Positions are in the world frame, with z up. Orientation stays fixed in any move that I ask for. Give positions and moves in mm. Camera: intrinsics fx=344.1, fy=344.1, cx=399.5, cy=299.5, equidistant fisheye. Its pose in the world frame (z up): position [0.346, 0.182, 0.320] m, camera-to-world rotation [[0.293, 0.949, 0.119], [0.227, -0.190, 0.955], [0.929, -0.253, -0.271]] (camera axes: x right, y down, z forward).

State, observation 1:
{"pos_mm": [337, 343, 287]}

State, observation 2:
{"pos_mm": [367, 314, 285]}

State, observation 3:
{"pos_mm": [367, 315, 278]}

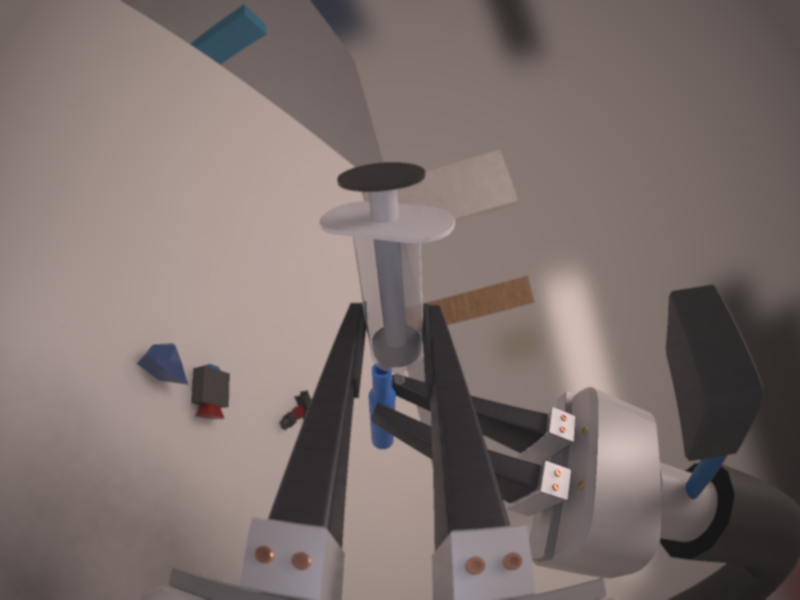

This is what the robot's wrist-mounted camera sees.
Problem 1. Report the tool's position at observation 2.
[367, 314, 285]

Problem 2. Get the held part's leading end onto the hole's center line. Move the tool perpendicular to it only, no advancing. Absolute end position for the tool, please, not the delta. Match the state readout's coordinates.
[360, 319, 270]
